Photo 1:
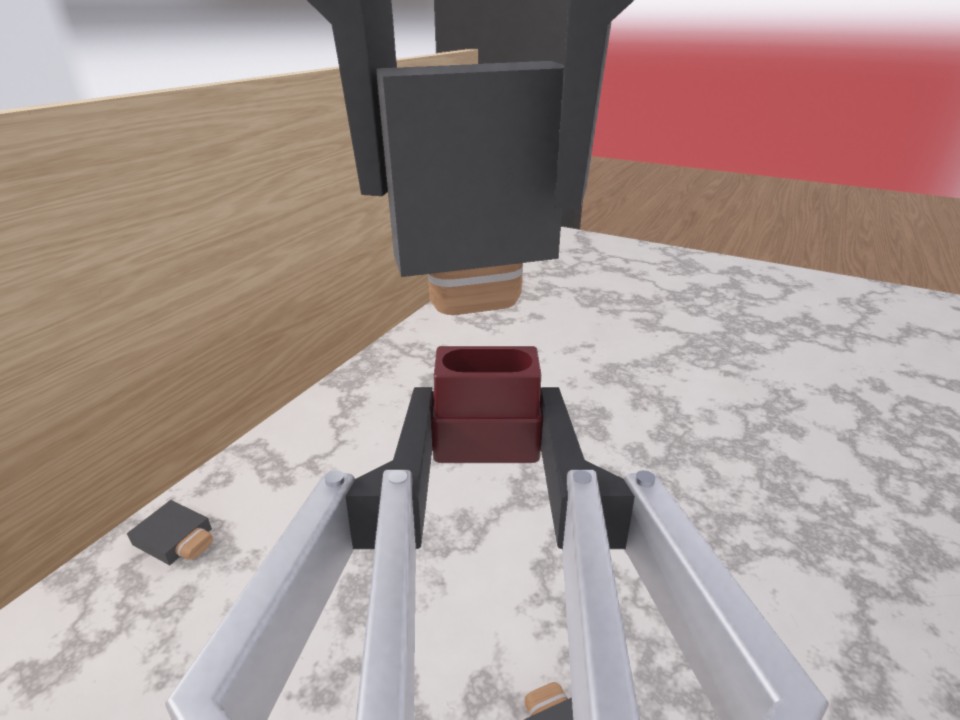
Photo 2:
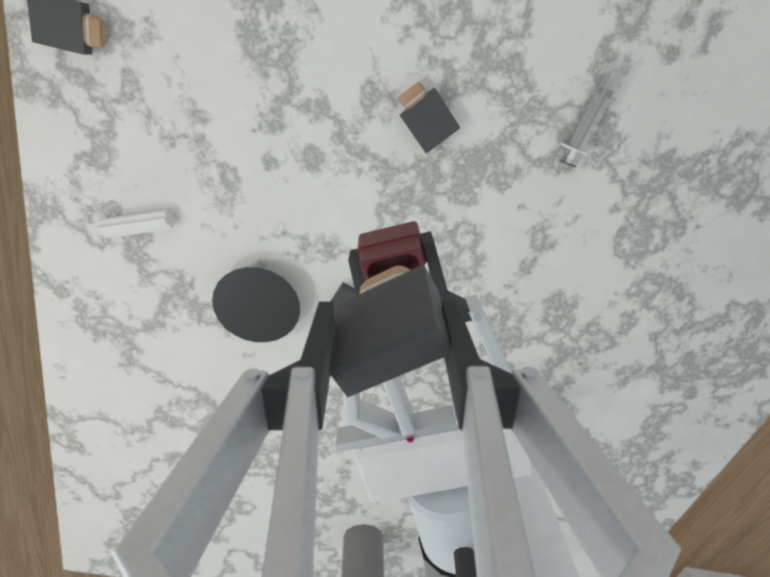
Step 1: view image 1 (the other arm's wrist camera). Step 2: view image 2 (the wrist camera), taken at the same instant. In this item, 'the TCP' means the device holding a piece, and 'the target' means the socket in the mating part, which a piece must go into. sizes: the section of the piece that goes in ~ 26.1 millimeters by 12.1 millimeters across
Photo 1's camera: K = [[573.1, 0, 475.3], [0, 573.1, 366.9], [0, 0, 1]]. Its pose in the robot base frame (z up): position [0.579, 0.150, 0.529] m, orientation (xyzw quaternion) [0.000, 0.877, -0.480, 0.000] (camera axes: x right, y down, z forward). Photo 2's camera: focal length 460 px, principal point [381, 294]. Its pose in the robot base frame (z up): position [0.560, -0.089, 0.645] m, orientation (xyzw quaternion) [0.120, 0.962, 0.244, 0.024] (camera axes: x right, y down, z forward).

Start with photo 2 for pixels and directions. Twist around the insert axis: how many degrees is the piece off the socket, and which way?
14°, counterclockwise
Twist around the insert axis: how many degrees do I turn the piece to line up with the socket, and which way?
14°, clockwise
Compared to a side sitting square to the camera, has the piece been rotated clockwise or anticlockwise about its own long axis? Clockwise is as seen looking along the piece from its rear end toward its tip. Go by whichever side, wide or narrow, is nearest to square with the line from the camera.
Anticlockwise
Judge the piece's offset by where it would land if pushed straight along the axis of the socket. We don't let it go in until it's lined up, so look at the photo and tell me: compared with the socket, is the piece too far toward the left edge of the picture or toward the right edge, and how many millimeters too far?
Toward the left edge, 3.7 mm
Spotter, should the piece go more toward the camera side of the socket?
No
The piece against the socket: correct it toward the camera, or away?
away
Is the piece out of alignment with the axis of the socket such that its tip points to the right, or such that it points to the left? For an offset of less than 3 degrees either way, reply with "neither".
neither
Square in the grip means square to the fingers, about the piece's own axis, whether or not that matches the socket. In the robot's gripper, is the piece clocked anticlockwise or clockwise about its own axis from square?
Anticlockwise
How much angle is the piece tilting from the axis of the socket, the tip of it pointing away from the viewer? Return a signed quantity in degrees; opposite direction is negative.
0
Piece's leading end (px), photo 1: [476, 303]
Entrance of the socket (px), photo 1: [487, 360]
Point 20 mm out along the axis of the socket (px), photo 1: [488, 299]
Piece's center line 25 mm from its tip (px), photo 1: [474, 216]
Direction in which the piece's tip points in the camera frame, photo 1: [0.01, 0.83, 0.56]
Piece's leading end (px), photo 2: [386, 282]
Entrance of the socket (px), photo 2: [393, 268]
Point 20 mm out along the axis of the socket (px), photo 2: [395, 288]
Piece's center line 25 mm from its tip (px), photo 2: [387, 311]
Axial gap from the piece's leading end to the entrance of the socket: 17.4 mm
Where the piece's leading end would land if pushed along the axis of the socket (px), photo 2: [385, 265]
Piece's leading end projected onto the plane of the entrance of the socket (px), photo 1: [476, 355]
